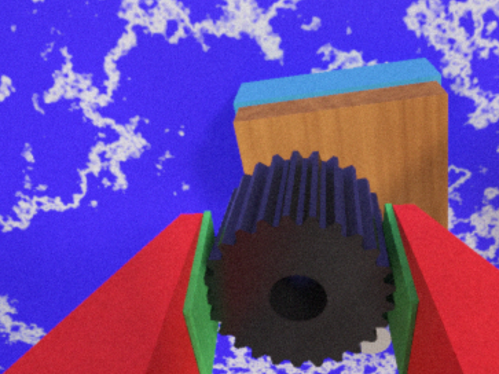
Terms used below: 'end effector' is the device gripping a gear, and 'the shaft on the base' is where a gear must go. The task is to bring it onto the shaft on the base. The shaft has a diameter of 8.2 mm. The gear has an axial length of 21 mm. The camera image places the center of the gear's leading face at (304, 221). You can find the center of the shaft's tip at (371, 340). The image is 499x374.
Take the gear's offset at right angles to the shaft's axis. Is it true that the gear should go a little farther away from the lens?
Yes

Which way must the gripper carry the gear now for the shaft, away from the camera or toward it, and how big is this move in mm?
Away from the camera, 31.3 mm.

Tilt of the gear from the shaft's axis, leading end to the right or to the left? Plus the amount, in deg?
Right, 2°
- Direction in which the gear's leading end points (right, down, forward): [0.04, -0.48, 0.88]

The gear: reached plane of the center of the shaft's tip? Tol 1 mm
Yes
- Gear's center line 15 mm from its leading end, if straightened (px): (303, 271)
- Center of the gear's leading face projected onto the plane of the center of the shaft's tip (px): (304, 219)
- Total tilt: 2°
